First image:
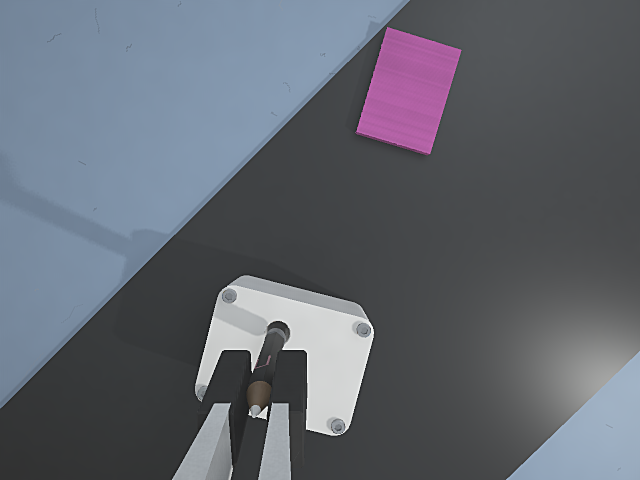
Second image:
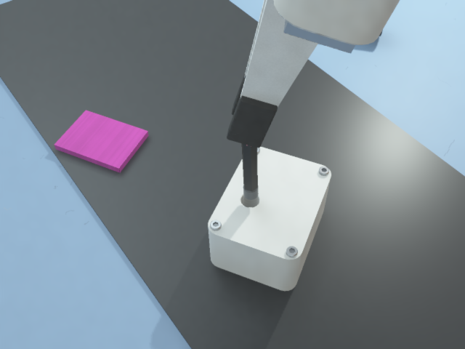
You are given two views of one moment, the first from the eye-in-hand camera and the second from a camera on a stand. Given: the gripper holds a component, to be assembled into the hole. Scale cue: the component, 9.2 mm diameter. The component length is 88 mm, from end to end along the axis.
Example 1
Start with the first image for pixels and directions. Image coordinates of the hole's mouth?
(277, 333)
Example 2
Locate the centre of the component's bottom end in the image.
(275, 337)
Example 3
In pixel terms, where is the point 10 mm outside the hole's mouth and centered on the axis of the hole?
(275, 339)
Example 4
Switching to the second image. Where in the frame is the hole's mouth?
(250, 199)
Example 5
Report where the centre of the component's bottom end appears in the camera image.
(251, 195)
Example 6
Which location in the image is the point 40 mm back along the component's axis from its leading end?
(249, 149)
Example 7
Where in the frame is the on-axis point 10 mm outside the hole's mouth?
(250, 189)
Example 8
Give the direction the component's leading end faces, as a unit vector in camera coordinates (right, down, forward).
[0.04, 0.67, 0.74]
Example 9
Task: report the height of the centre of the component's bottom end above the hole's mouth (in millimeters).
5.5 mm
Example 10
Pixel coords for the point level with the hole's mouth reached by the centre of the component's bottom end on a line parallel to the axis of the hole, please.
(250, 200)
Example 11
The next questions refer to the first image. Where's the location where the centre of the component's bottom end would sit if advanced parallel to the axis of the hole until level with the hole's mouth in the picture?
(276, 334)
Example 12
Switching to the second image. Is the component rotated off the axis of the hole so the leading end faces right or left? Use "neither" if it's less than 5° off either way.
neither
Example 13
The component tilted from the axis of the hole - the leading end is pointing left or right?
right
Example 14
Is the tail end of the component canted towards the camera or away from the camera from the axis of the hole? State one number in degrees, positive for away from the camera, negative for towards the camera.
+2
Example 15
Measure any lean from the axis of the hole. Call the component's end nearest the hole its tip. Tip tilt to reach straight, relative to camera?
2° away from the camera.
